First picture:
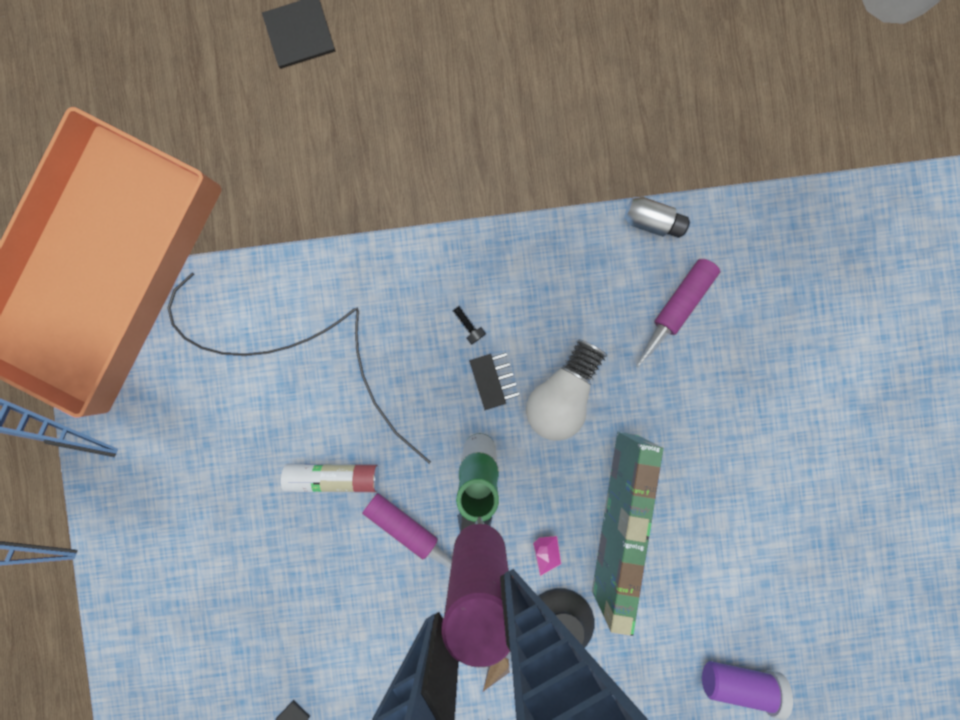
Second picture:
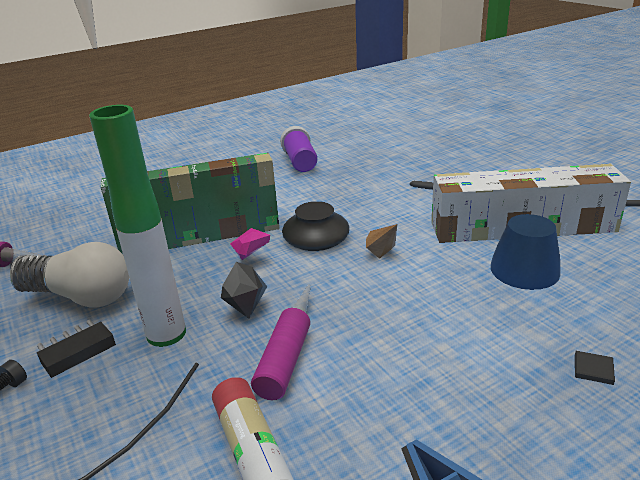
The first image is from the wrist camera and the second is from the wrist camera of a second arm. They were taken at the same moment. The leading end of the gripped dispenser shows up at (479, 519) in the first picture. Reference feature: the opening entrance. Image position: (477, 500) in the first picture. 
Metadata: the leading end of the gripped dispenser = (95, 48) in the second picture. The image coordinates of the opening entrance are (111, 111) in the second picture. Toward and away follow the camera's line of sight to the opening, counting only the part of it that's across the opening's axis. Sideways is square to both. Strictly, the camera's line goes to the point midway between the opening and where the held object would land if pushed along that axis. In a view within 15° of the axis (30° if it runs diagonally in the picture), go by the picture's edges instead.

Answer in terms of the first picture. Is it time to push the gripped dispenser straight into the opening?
Yes. It's lined up and straight, so guide it straight in.
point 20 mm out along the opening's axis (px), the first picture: (477, 512)
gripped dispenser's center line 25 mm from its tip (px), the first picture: (479, 539)
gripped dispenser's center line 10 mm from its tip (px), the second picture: (89, 27)
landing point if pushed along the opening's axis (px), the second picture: (110, 110)
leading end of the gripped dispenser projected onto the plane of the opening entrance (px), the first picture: (480, 500)
